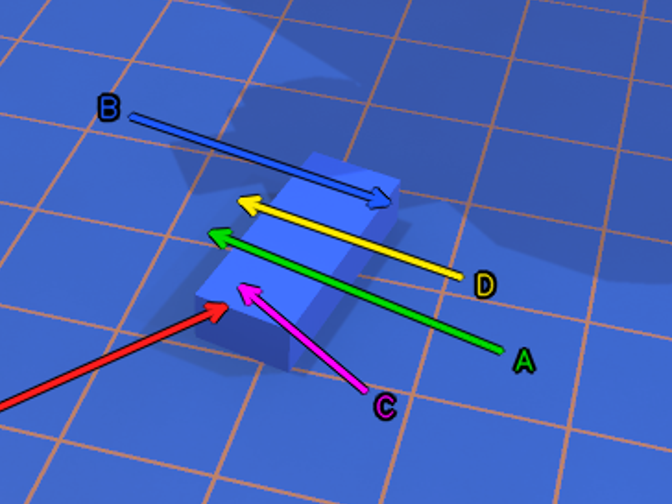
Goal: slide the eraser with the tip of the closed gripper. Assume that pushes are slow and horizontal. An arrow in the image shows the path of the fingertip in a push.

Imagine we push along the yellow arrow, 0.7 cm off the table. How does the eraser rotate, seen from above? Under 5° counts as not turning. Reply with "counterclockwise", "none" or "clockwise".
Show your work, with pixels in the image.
The push goes from (460, 276) to (241, 200).
In the image, it goes mostly left.
The center of mass is at (301, 255). Projected to the push's height, it's at (302, 250).
The push's line passes above the center of mass.
Pushing left, above the center of mass, turns it counterclockwise.
Answer: counterclockwise
